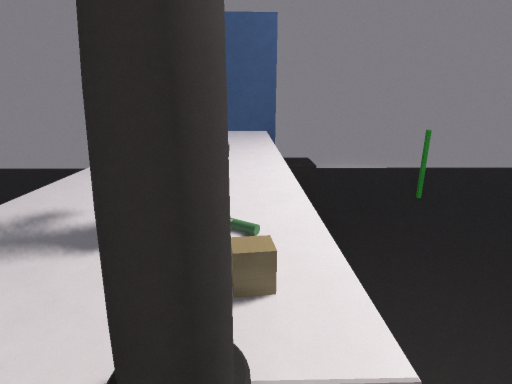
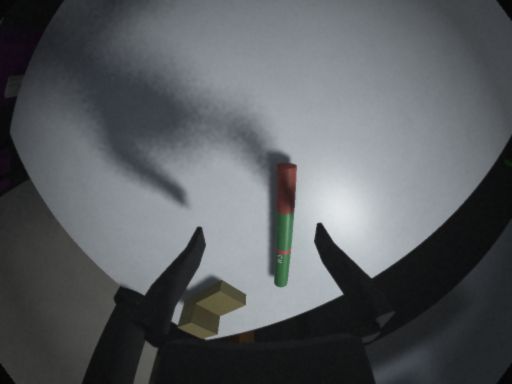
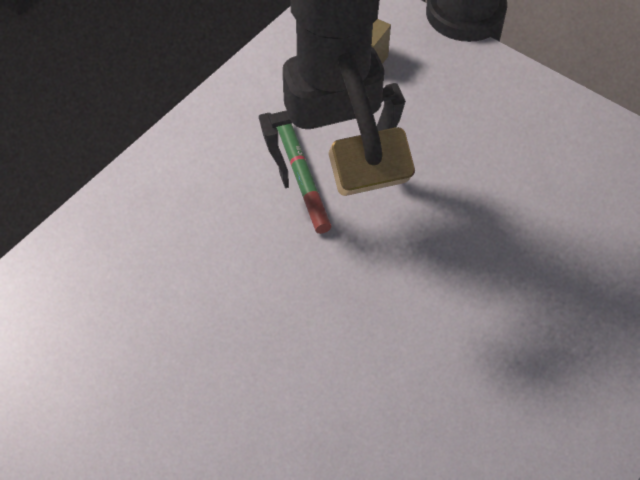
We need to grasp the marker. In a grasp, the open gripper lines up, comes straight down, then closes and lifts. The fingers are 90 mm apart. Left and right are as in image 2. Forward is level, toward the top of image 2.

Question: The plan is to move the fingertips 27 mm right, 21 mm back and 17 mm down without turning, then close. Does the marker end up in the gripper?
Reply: No.
